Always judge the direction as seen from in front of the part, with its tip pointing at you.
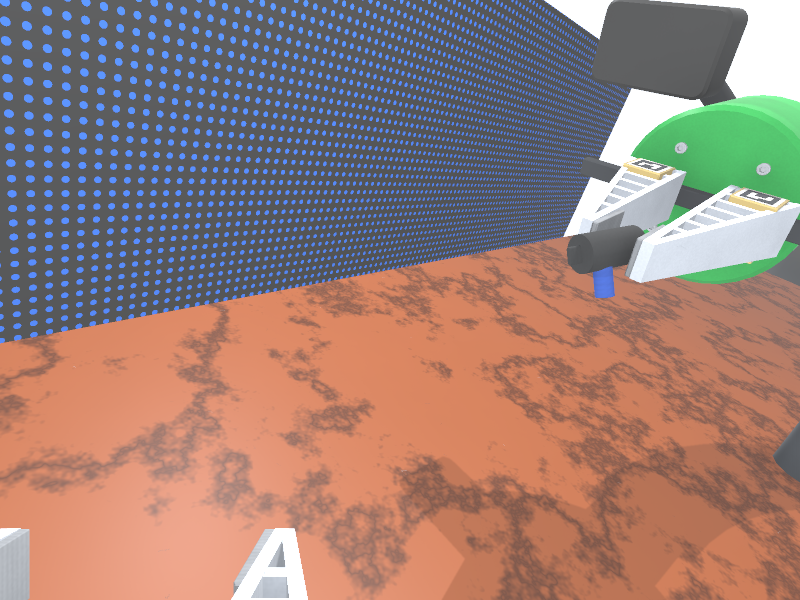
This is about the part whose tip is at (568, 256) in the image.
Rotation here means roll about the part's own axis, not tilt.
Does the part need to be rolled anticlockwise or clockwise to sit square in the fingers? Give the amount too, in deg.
clockwise, 27°
